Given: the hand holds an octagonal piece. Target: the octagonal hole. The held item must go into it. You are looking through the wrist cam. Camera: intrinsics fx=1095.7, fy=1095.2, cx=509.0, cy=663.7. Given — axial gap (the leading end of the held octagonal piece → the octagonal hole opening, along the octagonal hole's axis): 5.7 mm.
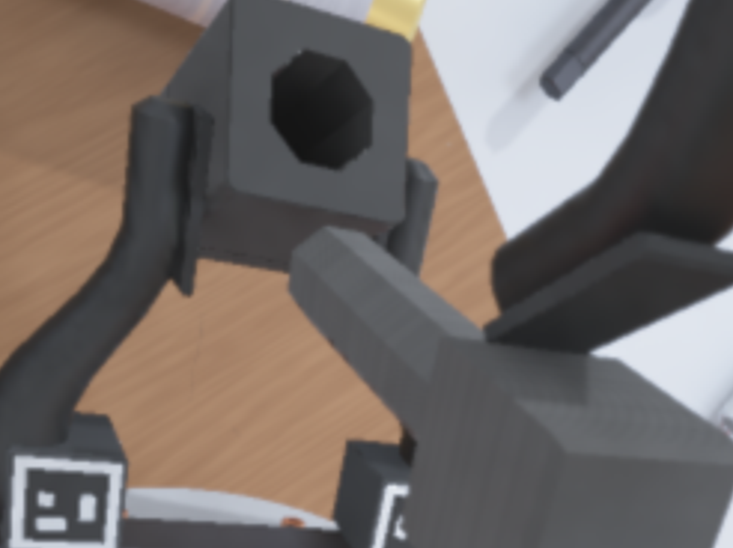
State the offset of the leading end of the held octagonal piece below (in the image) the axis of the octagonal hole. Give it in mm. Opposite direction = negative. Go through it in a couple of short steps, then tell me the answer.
Tip at x=335, y=277, octagonal hole at x=322, y=111
Gap along the axis ≈ 5.7 mm
Pushed straight in, it lands at x=321, y=284
Its miss has a component of 173.5 px toward the bottom of the picture
Scale that way ≈ 7.51 px/mm
Offset = 173.5 / 7.51 = 23.1 mm
So: 23.1

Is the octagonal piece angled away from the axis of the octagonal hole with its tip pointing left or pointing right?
right

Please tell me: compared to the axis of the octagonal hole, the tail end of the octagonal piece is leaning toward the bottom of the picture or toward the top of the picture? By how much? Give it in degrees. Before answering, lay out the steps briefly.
Tip at x=335, y=277
50 mm back along its center line: x=480, y=415
If it were straight, that would be at x=513, y=198
The difference has a component of 211.9 px toward the bottom of the picture
At about 10.21 px/mm, that's 211.9 / 10.21 = 20.8 mm
Its tail end leans asin(20.8 / 50) = 25° that way, so its tip points toward the top of the picture
So: 25° down

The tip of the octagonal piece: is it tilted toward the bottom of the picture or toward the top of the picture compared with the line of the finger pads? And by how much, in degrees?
34° up

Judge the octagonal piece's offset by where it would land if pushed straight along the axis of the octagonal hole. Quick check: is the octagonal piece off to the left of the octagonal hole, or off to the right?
It's off to the left.

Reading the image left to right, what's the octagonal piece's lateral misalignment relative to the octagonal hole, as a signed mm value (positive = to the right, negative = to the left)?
-0.9 mm

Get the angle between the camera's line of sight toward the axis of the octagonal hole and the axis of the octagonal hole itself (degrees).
26

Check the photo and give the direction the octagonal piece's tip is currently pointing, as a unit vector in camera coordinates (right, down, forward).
[-0.42, -0.55, 0.73]
